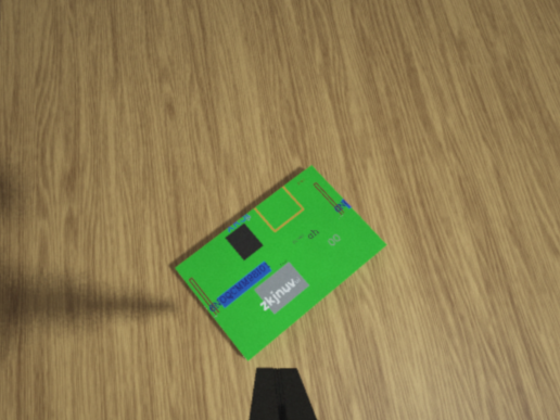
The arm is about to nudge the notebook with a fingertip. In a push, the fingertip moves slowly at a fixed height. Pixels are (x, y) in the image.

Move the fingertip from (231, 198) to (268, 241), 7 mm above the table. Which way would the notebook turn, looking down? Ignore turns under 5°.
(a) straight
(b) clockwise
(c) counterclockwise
a
